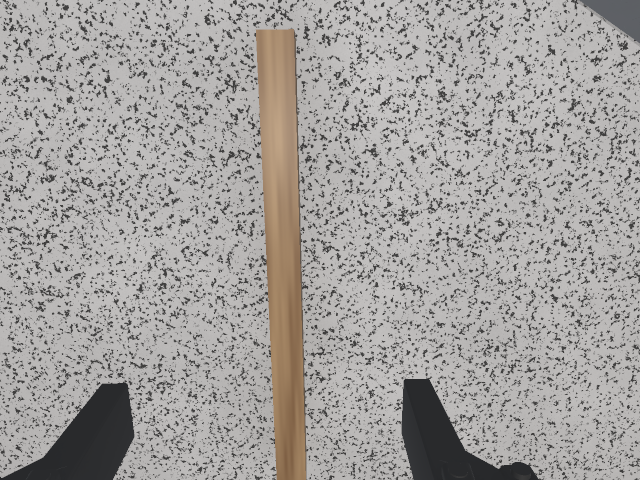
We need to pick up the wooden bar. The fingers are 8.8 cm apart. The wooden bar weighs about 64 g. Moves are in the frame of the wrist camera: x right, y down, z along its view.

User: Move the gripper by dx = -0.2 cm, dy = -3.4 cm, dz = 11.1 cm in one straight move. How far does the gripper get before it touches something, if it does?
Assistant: All the way

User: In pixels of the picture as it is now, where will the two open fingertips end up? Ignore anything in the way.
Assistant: [202, 279] and [366, 278]

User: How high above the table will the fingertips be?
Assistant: 1.0 cm

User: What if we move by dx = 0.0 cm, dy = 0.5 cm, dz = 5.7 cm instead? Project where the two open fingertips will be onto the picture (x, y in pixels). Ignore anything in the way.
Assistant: [179, 379] and [381, 376]

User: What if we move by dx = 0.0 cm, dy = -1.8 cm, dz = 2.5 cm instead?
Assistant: [155, 339] and [391, 336]
